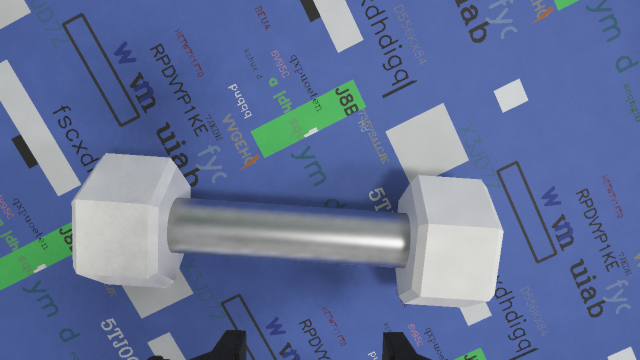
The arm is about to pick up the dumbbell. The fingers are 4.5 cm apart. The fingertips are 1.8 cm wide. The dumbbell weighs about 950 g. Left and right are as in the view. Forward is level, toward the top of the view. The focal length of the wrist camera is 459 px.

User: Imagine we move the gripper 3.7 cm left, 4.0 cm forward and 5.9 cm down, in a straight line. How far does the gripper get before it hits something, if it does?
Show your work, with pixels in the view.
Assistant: Path of the gripper's tip: (314, 355) to (231, 200)
Height above the table: 7.9 cm to 1.9 cm
After 5.7 cm, a finger hits the dumbbell at (309, 242).
Answer: About 5.7 cm

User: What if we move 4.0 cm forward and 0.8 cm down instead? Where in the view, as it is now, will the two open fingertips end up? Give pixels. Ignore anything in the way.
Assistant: (247, 231) and (381, 233)
